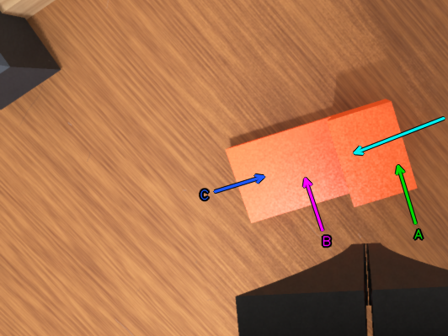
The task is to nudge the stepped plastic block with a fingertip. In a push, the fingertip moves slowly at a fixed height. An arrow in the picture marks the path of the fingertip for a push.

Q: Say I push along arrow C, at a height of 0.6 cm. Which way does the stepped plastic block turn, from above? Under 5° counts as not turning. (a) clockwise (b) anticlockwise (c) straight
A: c
